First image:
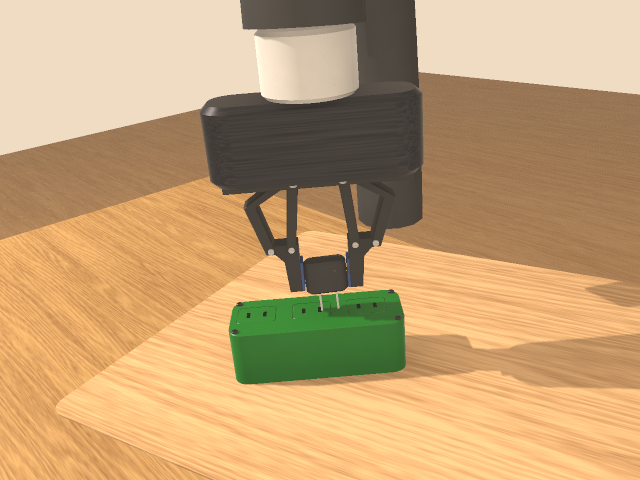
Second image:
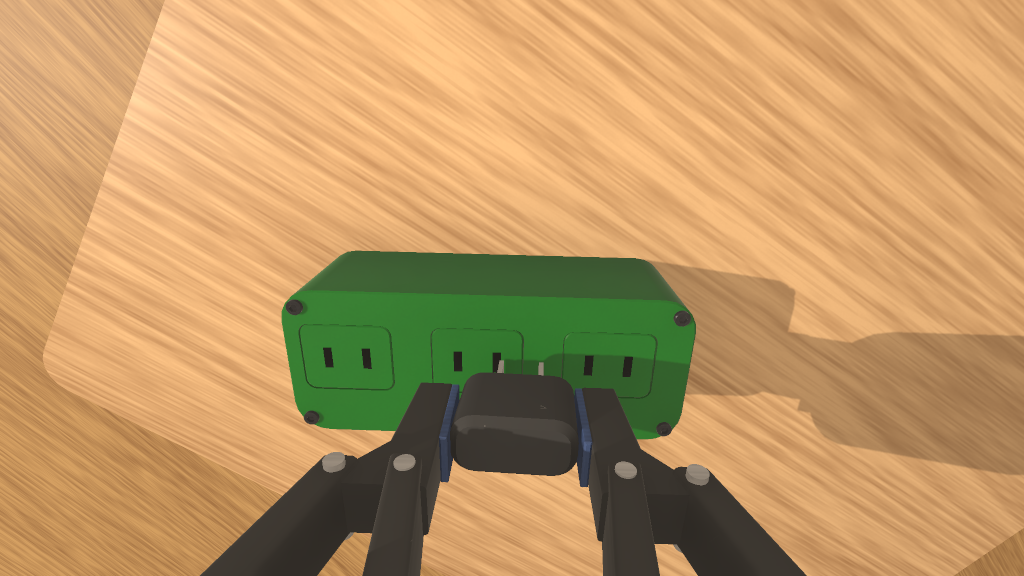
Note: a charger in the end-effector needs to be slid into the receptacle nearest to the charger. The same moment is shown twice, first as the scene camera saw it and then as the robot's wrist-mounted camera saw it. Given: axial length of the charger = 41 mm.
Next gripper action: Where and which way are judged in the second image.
Tilt the charger's rear end 3° right and 2° away from the camera, pivoting on its tip. Move the charger 14.6 mm left. Then push it straight in.
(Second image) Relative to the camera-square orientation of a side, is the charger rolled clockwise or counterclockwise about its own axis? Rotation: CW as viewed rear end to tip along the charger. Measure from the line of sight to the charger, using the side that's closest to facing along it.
Counterclockwise
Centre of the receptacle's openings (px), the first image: [311, 310]
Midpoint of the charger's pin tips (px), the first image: [330, 307]
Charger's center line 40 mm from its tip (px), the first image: [324, 260]
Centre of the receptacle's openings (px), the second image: [477, 362]
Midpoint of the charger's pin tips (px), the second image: [521, 369]
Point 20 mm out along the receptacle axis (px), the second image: [470, 397]
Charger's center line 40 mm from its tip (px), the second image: [513, 447]
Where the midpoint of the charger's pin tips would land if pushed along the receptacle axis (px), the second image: [521, 367]
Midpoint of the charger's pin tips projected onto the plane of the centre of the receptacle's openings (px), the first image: [330, 309]
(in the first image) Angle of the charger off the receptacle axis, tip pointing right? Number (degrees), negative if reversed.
2
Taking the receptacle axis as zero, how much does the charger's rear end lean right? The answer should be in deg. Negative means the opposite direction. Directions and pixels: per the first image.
-2
